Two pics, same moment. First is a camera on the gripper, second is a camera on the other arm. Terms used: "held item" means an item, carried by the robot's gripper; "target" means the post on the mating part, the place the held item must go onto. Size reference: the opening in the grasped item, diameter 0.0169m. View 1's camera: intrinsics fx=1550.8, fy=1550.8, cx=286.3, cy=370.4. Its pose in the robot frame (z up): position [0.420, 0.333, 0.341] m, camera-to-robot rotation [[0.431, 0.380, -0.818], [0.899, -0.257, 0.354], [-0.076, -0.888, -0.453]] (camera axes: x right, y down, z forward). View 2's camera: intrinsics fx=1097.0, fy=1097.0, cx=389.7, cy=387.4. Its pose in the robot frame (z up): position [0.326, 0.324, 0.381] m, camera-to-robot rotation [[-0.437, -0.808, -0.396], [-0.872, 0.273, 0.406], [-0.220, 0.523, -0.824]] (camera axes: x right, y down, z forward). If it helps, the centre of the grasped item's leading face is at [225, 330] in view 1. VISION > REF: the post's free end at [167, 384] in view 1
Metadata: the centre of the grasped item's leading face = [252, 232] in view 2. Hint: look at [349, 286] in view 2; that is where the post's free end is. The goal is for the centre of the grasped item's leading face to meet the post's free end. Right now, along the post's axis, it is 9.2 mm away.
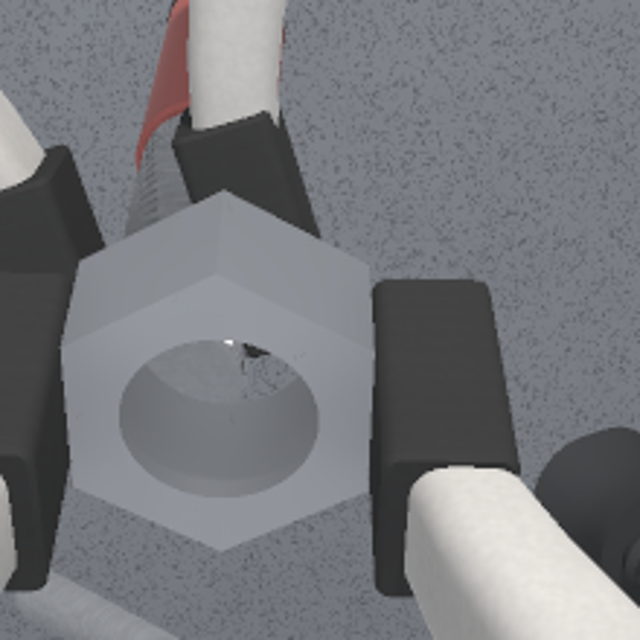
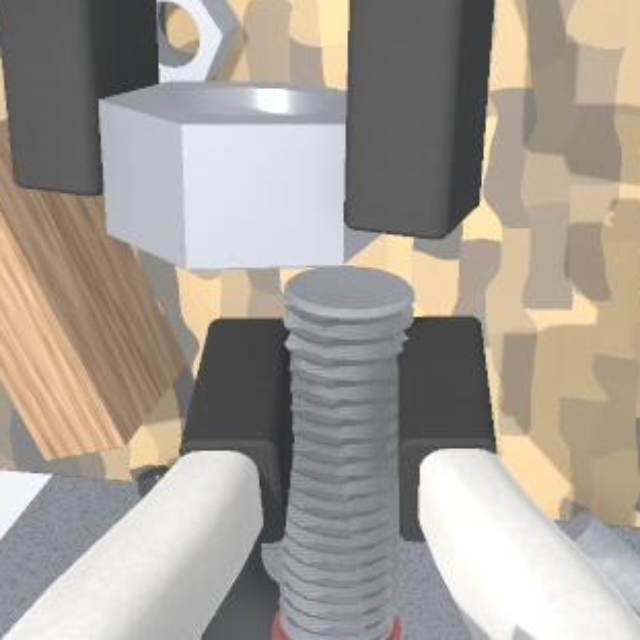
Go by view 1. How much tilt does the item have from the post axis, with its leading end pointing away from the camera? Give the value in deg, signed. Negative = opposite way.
-1.6
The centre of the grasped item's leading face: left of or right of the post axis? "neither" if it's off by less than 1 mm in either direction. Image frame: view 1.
Right
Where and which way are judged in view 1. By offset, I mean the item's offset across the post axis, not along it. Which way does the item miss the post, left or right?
right
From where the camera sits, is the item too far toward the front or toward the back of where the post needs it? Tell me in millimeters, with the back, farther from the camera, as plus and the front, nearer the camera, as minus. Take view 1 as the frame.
-13 mm
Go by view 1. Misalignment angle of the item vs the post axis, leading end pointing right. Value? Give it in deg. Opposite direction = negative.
-1.4
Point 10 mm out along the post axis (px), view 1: [157, 444]
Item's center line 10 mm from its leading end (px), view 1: [220, 396]
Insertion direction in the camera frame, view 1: [0.03, -0.56, 0.83]
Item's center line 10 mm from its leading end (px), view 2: [251, 137]
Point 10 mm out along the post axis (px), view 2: [352, 203]
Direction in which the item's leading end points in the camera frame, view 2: [-0.04, 0.92, 0.40]
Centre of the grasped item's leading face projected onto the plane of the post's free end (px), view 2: [252, 314]
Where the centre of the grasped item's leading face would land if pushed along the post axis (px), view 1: [231, 278]
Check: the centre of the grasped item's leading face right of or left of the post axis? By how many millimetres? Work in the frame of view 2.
Left, 11 mm
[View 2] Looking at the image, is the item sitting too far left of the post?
Yes
